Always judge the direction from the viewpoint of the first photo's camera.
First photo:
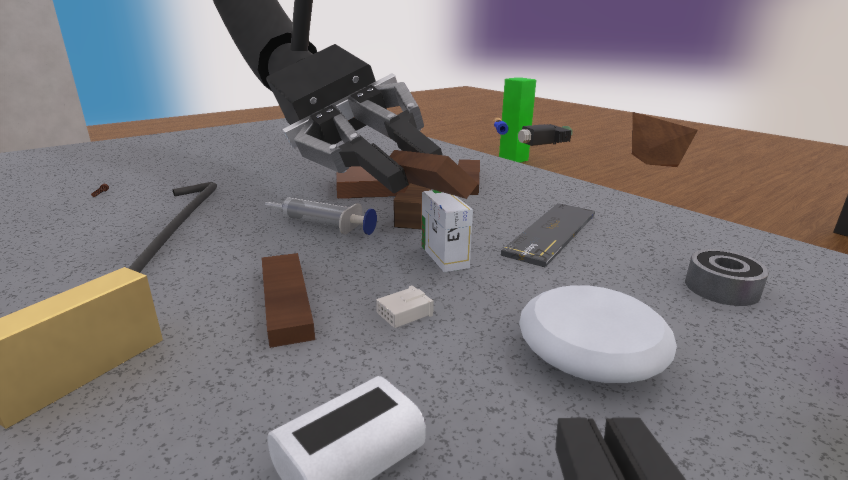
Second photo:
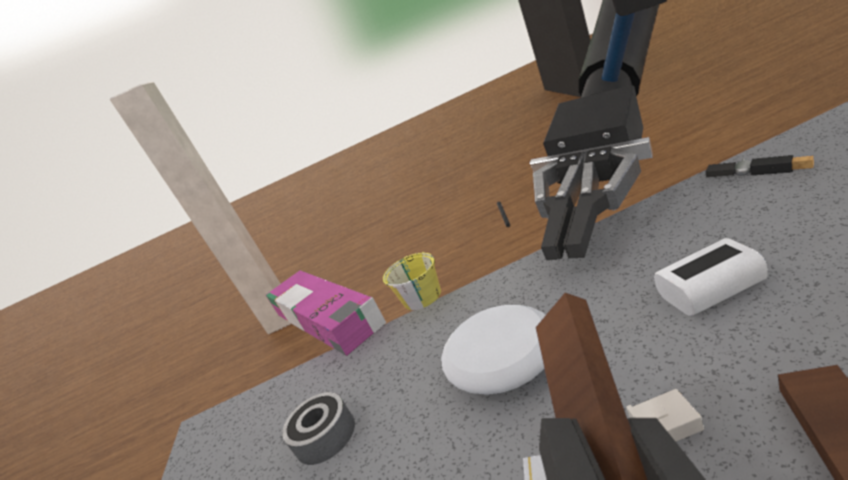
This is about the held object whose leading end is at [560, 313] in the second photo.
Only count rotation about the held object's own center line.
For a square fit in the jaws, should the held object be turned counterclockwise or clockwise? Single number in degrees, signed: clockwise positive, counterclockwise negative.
24
